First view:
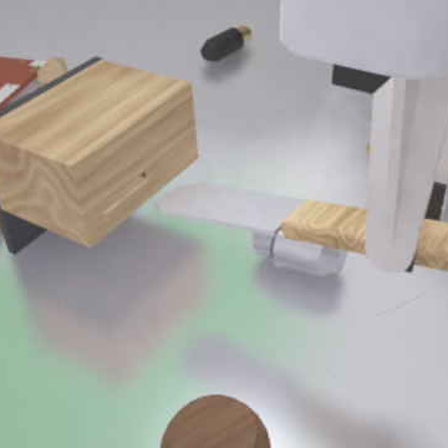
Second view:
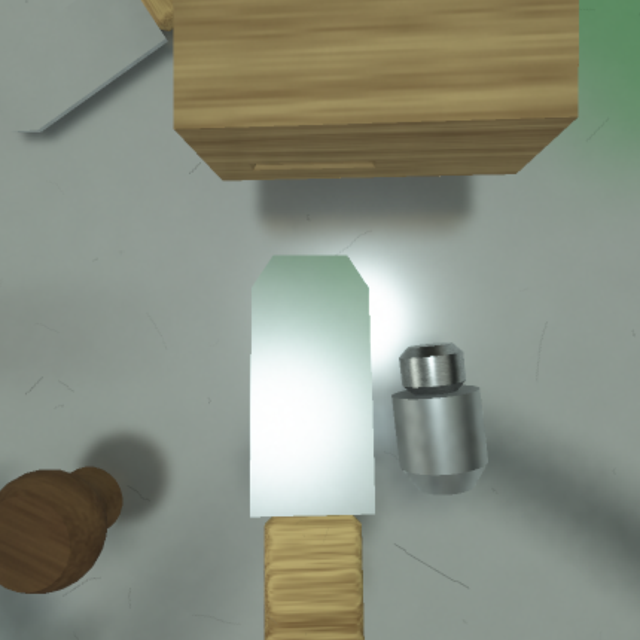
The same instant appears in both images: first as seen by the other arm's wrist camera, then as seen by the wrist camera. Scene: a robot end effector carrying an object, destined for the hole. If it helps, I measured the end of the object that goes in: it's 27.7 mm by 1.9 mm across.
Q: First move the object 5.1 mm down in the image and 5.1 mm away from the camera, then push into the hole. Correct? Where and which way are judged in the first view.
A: Not yet. Swing the object's tail end 7 deg down in the image and 6 deg away from the camera, pivoting on its leading end. Turn it 8 deg counterclockwise, as seen from its tail end. Then make that move, and guide it straight in.

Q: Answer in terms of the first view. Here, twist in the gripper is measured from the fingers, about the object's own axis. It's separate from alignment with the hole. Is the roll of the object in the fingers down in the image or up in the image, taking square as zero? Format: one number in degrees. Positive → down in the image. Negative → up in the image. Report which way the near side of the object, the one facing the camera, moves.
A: -4
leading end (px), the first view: x=167, y=194
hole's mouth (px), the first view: x=126, y=192
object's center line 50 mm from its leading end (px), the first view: x=270, y=213
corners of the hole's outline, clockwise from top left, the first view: x=103, y=206, x=146, y=171, x=147, y=178, x=104, y=213
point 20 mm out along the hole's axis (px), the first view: x=162, y=205
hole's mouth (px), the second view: x=312, y=165
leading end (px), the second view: x=310, y=255
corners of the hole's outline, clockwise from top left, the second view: x=253, y=165, x=372, y=162, x=371, y=166, x=256, y=169
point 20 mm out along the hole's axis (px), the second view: x=313, y=245
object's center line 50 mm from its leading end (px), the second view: x=312, y=471
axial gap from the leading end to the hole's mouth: 23.5 mm
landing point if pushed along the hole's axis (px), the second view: x=310, y=157
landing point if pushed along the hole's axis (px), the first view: x=123, y=178
